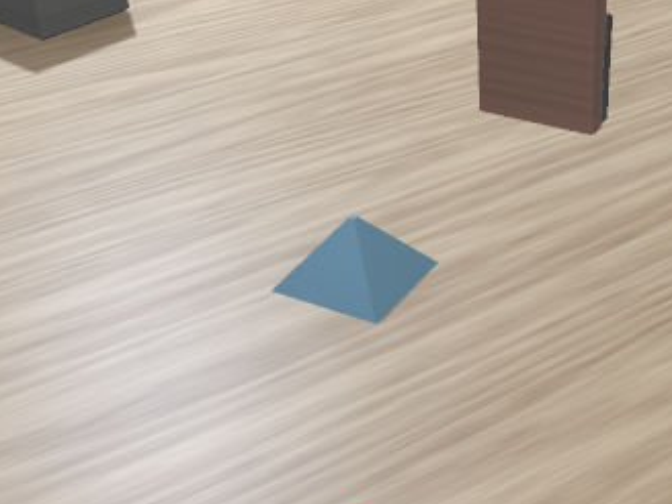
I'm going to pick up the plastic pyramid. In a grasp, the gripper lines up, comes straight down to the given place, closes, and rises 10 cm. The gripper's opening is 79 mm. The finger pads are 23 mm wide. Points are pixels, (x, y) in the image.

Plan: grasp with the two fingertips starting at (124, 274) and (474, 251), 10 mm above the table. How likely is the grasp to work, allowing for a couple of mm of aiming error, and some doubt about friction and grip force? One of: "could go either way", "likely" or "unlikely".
unlikely
